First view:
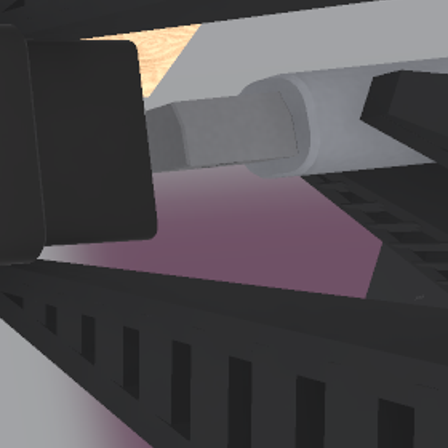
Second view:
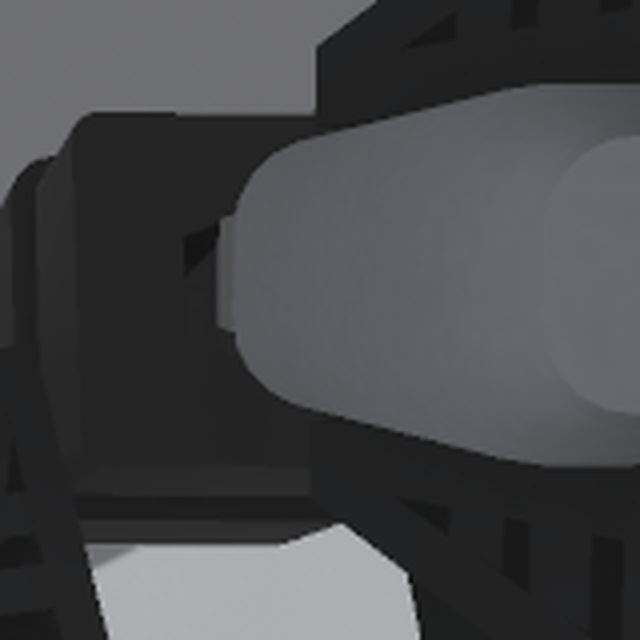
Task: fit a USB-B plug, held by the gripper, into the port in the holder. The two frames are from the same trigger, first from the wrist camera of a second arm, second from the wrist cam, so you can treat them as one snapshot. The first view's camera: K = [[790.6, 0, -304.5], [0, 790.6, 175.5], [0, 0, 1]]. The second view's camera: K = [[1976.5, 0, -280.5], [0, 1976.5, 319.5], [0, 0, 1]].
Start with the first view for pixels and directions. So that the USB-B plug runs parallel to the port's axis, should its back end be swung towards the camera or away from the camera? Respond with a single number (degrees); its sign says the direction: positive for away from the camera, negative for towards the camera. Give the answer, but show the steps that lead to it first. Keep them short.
Tip at (162, 138)
20 mm back along its center line: (340, 120)
If it were straight, that would be at (304, 134)
The difference has a component of 39.8 px towards the camera
At about 8.59 px/mm, that's 39.8 / 8.59 = 4.6 mm
Its back end leans asin(4.6 / 20) = 13° that way, so its tip points away from the camera
=> 13

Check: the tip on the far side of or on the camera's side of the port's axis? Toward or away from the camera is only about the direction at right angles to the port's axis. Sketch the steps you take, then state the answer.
The first view: tip at (162, 138), port at (75, 151)
The second view: tip at (286, 273), port at (251, 286)
Let g be the gap along the axis, d the offset away from the first view's camera, and s the offset downward in the first view
s ≈ -1.2 mm
In the first view it looks 8.9 mm out along the axis: 0.78 g - 0.62 d = 8.9
In the second view it looks 0.7 mm across the axis (down is positive): -0.84 d + 0.54 s = 0.7
Solving: g = 10.1 mm, d = -1.6 mm
=> Camera's side

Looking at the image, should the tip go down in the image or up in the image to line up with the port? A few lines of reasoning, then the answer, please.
Tip at (162, 138), port at (75, 151)
Gap along the axis ≈ 10.2 mm
Pushed straight in, it lands at (84, 140)
Its miss has a component of 10.6 px up in the image
Scale that way ≈ 8.99 px/mm
Offset = 10.6 / 8.99 = 1.2 mm
=> Down

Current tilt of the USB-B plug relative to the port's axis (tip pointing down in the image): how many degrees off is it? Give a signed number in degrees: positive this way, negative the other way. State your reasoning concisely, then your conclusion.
Tip at (162, 138)
20 mm back along its center line: (340, 120)
If it were straight, that would be at (304, 134)
The difference has a component of 11.9 px up in the image
At about 8.64 px/mm, that's 11.9 / 8.64 = 1.4 mm
Its back end leans asin(1.4 / 20) = 4° that way, so its tip points down in the image
=> 4

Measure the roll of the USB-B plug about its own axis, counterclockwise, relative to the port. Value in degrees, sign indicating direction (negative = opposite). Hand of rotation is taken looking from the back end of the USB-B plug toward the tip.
0
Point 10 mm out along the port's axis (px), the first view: (150, 149)
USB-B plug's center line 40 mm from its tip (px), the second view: (598, 275)
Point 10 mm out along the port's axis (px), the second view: (302, 243)
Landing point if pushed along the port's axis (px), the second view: (236, 314)
